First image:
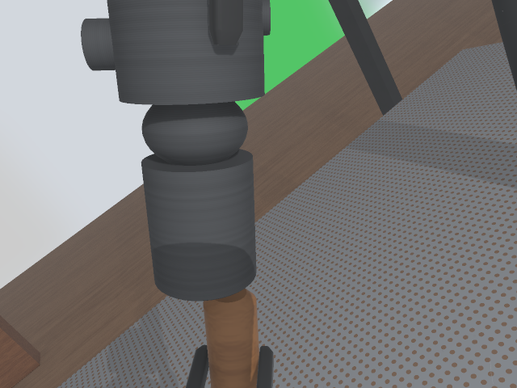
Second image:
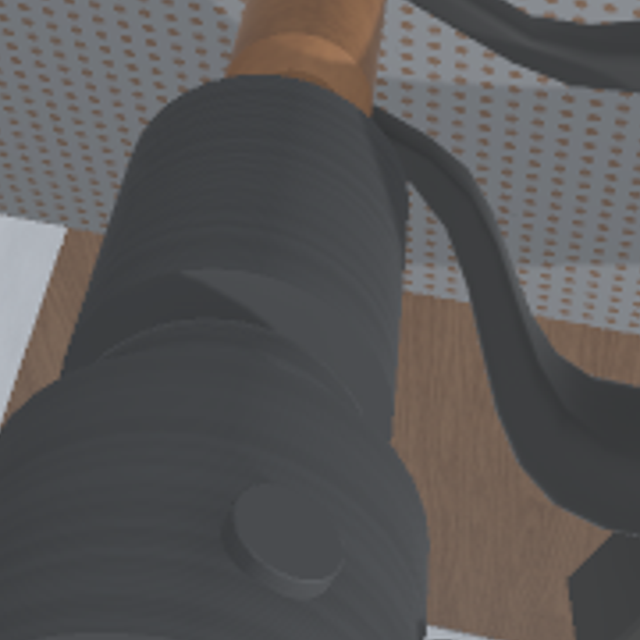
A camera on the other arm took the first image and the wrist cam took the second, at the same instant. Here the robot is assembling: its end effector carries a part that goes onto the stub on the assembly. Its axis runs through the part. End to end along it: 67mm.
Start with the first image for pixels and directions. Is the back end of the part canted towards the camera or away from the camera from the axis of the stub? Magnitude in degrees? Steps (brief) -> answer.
If it were straight, the part would be seen about 62° from end-on
It's seen about 62° from end-on
Its back end leans 62 - 62 = 0°
Final answer: 0°
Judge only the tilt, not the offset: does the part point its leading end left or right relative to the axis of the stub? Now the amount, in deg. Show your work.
Leading end at [206, 274]
50 mm back along its center line: [187, 12]
If it were straight, that would be at [182, 13]
The difference has a component of 5.6 px right
At about 5.9 px/mm, that's 5.6 / 5.9 = 0.9 mm
Its back end leans asin(0.9 / 50) = 1° that way, so its leading end points left
Final answer: Left, 1°
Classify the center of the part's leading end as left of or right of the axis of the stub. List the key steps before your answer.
Leading end at [206, 274], stub at [229, 293]
Gap along the axis ≈ 5.1 mm
Pushed straight on, it lands at [208, 296]
Its miss has a component of 21.3 px left
Scale that way ≈ 4.77 px/mm
Offset = 21.3 / 4.77 = 4.5 mm
Final answer: Left
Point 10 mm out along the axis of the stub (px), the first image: [225, 250]
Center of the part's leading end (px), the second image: [267, 197]
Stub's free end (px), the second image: [293, 113]
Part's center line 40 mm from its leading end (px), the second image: [189, 587]
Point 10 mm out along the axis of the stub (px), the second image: [278, 185]
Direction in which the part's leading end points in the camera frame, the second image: [0.10, -0.44, 0.89]
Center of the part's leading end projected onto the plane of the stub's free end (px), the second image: [275, 160]
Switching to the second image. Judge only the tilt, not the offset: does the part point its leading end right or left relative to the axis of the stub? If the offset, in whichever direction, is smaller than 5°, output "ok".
ok
